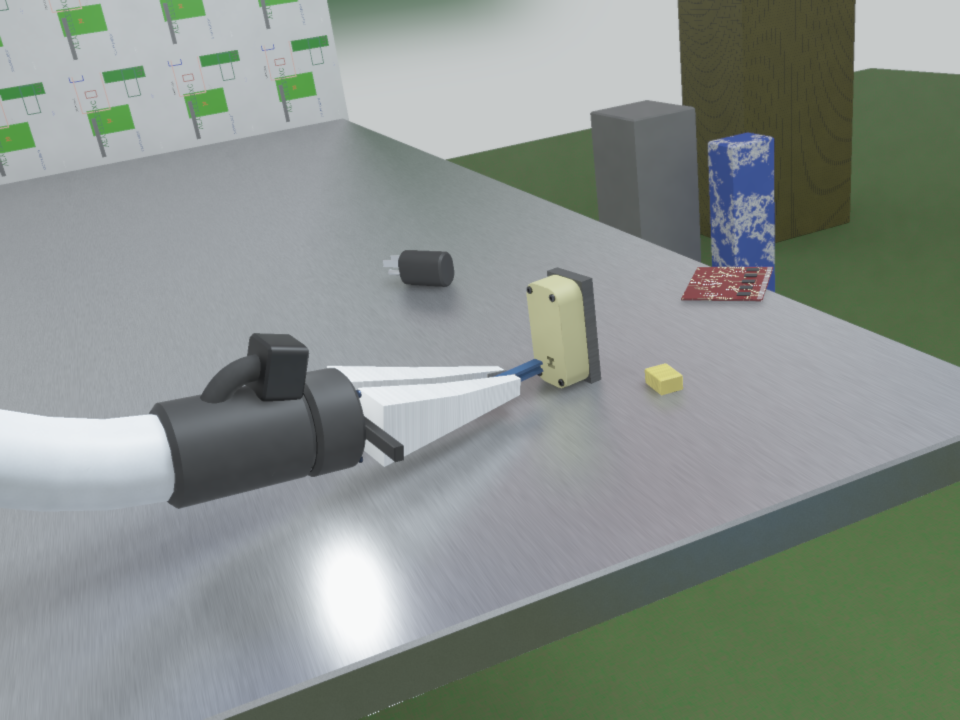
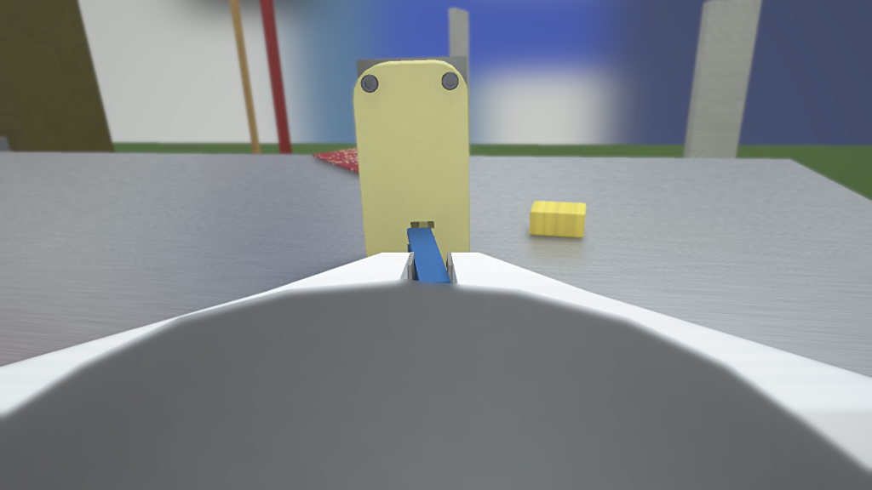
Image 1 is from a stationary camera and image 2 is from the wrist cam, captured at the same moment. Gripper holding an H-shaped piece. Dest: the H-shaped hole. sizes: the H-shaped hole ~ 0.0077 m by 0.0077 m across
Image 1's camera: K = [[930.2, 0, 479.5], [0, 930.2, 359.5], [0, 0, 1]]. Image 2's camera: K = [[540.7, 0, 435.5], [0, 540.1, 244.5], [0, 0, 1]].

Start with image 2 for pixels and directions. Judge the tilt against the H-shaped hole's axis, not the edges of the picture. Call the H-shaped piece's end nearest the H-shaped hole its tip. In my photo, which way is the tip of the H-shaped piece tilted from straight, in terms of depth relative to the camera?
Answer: Away from the camera
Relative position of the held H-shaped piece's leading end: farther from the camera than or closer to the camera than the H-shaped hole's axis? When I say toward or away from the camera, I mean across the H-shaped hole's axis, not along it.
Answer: closer
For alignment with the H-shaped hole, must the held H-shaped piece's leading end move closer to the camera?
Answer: no
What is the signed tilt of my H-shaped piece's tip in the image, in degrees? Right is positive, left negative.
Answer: -6°
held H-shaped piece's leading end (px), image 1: (539,365)
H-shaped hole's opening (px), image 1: (550,362)
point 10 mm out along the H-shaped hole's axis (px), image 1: (538,367)
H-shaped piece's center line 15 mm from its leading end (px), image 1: (522,372)
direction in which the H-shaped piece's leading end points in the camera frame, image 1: [0.76, -0.32, 0.57]
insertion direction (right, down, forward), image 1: [0.83, -0.32, 0.46]
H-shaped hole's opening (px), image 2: (422,232)
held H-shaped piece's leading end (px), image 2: (418,239)
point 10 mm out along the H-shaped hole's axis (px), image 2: (422,243)
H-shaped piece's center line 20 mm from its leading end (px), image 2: (425,260)
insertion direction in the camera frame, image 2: [0.00, -0.35, 0.94]
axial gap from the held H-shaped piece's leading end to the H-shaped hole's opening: 9 mm
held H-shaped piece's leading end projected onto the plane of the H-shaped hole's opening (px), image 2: (419,229)
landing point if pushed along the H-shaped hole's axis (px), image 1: (549,360)
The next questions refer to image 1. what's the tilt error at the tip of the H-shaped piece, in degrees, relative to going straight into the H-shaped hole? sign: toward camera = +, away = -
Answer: -7°
